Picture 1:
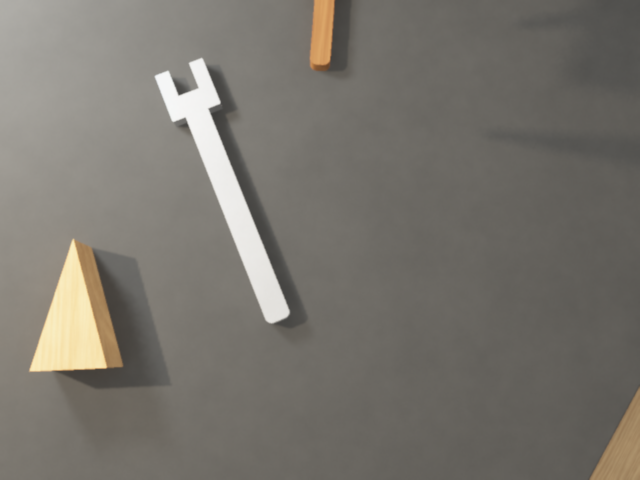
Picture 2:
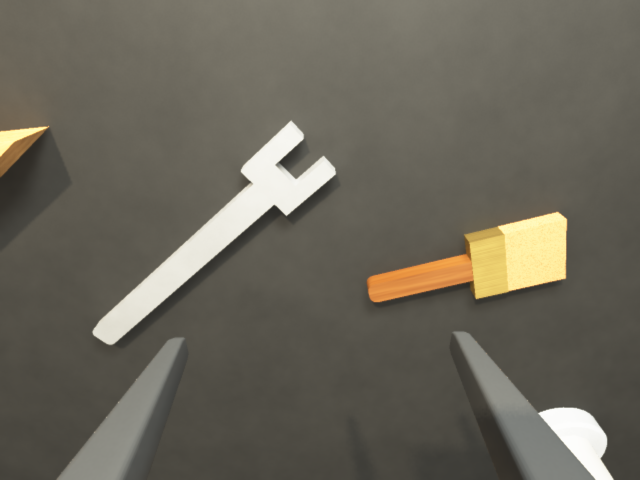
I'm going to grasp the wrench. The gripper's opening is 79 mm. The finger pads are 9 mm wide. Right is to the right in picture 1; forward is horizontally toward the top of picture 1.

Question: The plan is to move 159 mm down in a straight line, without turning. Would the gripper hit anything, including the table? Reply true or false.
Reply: false
